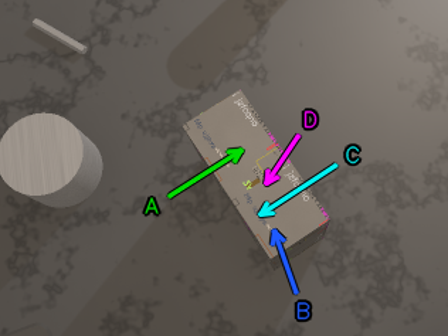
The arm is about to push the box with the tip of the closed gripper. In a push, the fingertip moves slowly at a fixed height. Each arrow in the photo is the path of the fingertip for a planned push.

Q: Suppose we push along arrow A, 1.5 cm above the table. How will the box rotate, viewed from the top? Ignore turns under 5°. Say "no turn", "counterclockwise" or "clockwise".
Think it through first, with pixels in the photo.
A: The push goes from (169, 195) to (241, 150).
In the photo, it goes mostly right.
The center of mass is at (258, 186). Projected to the push's height, it's at (260, 194).
The push's line passes above the center of mass.
Pushing right, above the center of mass, turns it clockwise.
Answer: clockwise
